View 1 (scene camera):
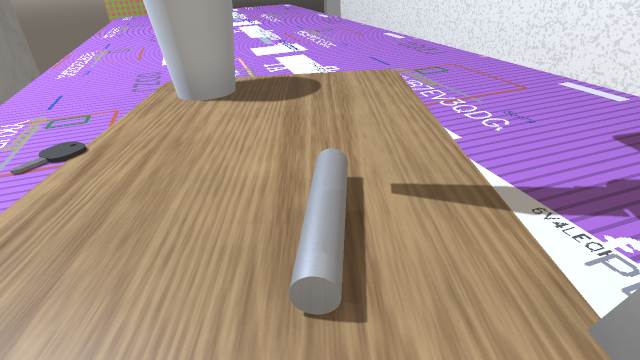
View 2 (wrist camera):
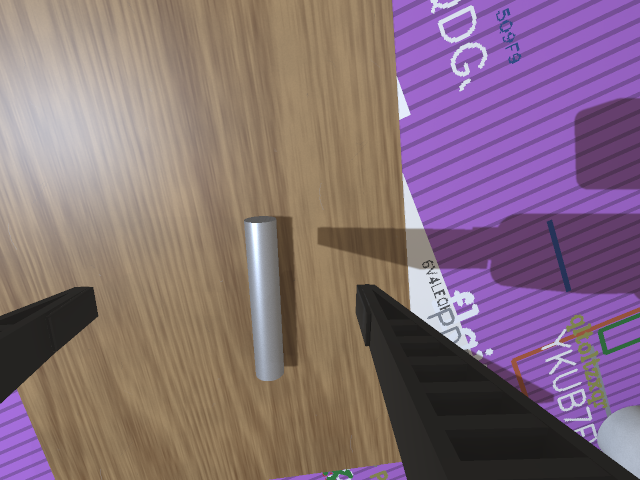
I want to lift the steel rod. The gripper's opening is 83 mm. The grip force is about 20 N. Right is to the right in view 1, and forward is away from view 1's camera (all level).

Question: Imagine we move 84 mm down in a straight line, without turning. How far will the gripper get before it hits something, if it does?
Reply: All the way
